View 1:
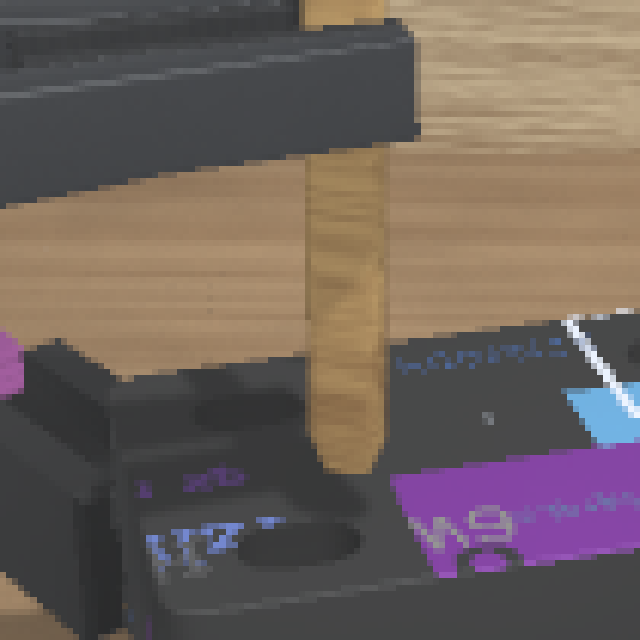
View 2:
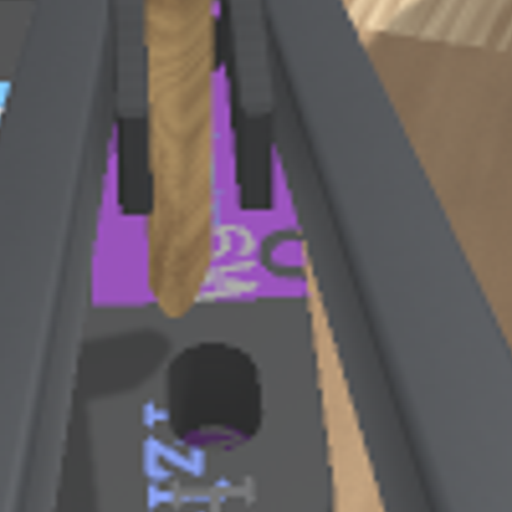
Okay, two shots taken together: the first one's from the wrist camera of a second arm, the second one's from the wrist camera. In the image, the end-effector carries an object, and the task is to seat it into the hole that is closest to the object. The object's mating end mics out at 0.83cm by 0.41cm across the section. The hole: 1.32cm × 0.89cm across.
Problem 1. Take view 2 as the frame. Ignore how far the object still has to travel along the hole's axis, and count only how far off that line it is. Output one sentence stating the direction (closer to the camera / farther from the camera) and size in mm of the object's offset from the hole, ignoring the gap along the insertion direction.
The object is 6.0 mm farther from the camera.
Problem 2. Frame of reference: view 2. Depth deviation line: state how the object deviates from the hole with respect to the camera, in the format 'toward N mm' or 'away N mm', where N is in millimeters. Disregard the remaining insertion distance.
away 6.0 mm
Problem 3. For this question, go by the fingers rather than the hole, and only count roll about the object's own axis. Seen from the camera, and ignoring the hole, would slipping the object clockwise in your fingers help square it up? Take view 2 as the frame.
No
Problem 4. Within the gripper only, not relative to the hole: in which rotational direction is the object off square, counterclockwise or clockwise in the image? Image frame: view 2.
Clockwise
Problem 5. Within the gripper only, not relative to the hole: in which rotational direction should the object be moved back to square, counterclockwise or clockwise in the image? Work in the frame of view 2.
Counterclockwise
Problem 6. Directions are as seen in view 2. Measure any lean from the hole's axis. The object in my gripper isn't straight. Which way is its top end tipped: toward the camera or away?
Away from the camera.
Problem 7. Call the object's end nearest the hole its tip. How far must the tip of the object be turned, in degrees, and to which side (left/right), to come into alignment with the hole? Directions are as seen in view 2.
2.0 degrees, right
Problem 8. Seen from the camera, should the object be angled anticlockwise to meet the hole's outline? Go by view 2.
Yes
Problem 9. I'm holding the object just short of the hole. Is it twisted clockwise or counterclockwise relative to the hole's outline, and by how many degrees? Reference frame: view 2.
Clockwise, 30.1 degrees.
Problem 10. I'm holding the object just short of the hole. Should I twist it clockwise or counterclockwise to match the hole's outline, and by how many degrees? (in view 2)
Counterclockwise, 30.1 degrees.
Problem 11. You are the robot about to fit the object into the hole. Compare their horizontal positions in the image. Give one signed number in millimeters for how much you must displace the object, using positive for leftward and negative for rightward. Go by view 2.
-2.6 mm
